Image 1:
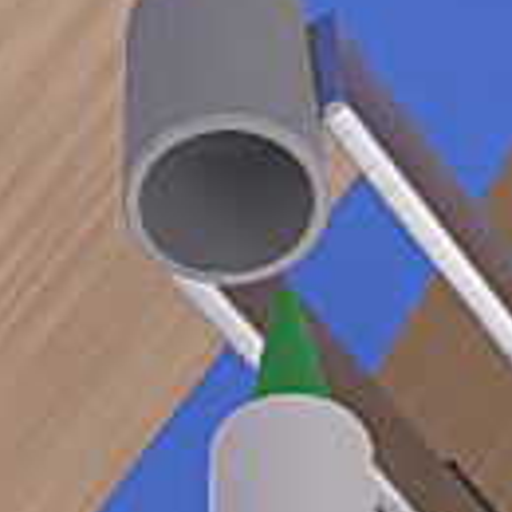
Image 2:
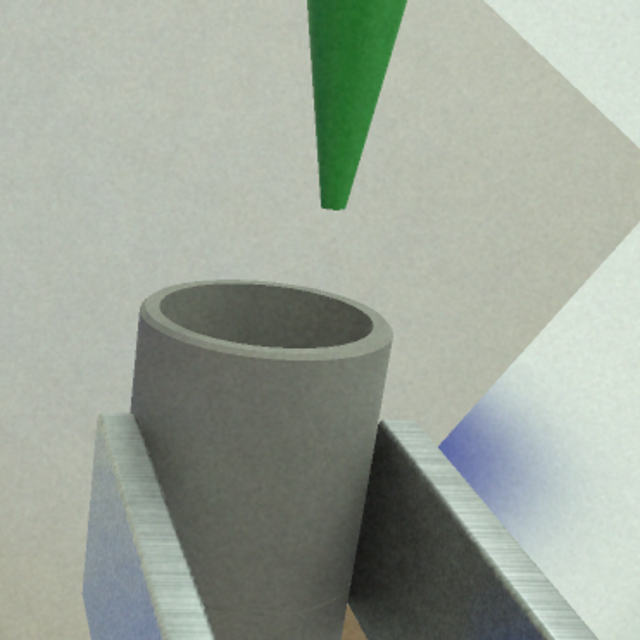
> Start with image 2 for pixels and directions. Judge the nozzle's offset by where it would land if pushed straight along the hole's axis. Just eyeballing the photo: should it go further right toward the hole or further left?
It should go further left.

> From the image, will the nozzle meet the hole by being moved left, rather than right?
Yes

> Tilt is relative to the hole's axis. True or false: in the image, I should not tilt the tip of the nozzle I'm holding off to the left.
False

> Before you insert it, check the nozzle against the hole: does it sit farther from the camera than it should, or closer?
Closer
